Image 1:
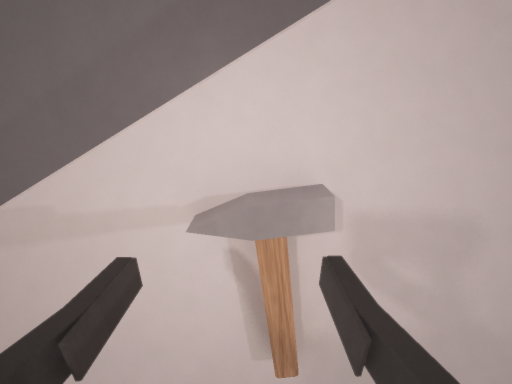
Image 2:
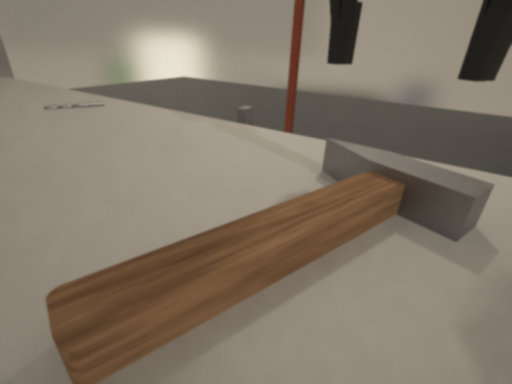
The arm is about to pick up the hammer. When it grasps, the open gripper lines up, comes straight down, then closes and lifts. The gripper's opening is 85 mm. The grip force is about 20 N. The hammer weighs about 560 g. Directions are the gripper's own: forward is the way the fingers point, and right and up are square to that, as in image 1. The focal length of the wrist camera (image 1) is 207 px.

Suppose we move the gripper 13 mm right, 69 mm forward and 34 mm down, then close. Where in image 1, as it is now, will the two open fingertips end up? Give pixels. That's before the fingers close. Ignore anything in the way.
(205, 246) and (306, 245)

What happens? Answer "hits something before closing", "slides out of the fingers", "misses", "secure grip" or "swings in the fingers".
secure grip

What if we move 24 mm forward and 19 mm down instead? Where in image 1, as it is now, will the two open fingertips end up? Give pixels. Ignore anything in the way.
(165, 269) and (304, 268)

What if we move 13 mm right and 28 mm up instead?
(158, 217) and (357, 216)

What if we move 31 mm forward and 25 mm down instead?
(171, 268) and (301, 268)

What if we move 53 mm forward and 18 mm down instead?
(181, 240) and (296, 240)
